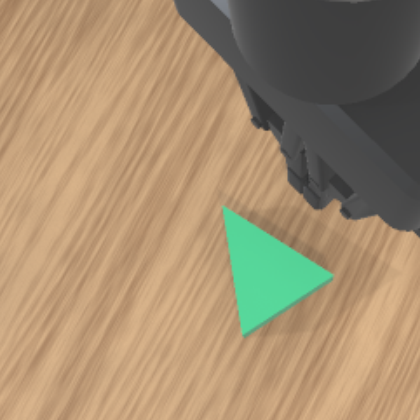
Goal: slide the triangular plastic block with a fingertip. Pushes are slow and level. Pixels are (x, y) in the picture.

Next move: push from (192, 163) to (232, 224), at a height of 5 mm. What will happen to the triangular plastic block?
It slides along with almost no turn.
